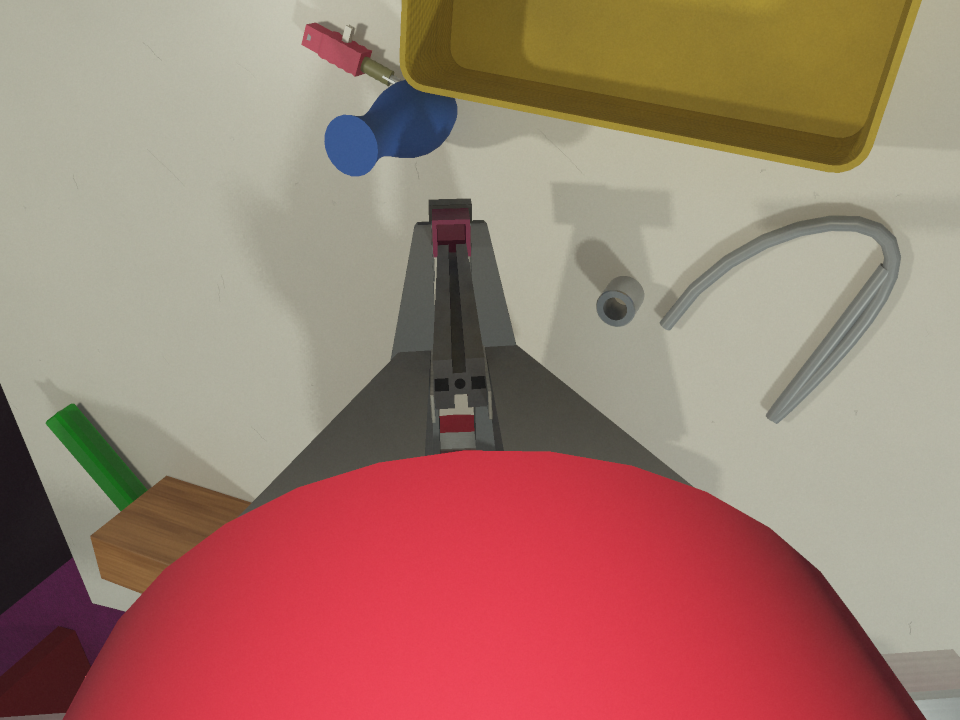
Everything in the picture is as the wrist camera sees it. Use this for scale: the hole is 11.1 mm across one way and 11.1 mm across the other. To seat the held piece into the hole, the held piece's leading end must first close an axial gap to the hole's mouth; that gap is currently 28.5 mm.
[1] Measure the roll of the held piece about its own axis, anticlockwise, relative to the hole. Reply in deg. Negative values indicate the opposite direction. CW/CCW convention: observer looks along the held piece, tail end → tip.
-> 2

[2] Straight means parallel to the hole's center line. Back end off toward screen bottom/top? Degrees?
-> Toward screen top, 5°

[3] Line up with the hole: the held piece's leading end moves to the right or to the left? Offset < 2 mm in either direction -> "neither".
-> neither

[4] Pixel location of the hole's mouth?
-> (451,238)

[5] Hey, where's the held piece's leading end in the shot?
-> (452,258)

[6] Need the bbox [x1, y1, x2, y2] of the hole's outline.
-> [436, 223, 466, 253]

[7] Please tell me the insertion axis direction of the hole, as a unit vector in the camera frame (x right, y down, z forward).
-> [-0.05, -0.37, 0.93]

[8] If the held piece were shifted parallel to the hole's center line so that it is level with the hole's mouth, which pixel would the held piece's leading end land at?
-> (451,239)

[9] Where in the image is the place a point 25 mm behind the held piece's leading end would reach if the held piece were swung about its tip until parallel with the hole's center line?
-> (454,278)

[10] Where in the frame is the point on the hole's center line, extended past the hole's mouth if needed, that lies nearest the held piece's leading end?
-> (452,257)
